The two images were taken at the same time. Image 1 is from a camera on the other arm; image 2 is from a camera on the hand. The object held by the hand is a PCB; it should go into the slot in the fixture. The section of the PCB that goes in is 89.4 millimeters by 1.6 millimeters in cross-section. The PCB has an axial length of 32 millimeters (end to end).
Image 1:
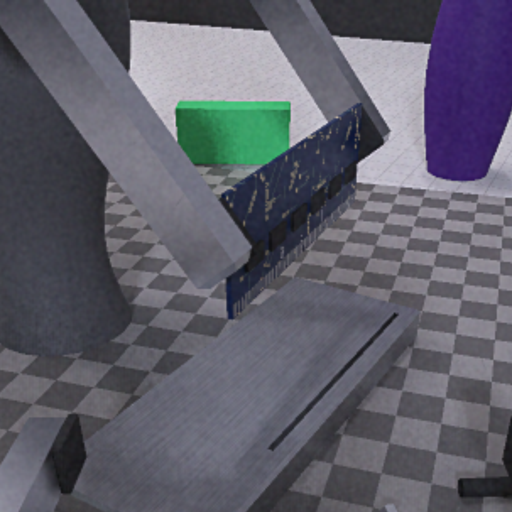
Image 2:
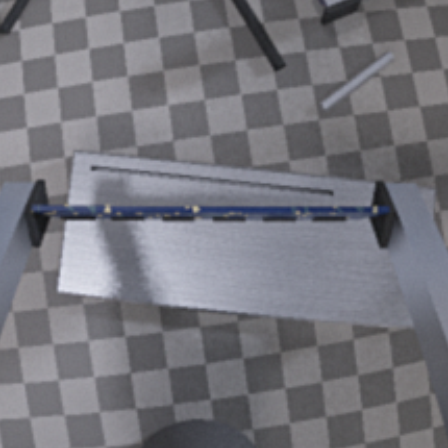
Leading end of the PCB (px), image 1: [301, 251]
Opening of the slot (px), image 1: [342, 372]
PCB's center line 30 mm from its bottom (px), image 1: [303, 147]
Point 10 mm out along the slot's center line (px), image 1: [344, 345]
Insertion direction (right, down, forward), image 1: [0.00, 0.79, 0.61]
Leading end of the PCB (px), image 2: [209, 217]
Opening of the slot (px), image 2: [211, 180]
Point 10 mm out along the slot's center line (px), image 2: [211, 176]
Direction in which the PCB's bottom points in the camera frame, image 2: [0.04, 0.13, 0.99]
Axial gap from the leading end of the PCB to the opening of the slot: 38 mm
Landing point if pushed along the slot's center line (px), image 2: [209, 224]
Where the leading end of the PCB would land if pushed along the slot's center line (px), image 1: [297, 359]
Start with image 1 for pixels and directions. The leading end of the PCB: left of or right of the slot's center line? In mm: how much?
Left, 15 mm
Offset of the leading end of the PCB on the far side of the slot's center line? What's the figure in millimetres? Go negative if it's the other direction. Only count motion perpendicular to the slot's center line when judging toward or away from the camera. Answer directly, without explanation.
+6
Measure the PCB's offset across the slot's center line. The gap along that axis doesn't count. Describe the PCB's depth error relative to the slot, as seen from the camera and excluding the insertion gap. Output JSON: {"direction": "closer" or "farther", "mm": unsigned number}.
{"direction": "farther", "mm": 6}
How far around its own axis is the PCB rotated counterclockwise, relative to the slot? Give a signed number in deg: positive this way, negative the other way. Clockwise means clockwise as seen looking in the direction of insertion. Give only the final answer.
+6
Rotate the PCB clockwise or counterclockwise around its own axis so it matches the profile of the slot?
Clockwise
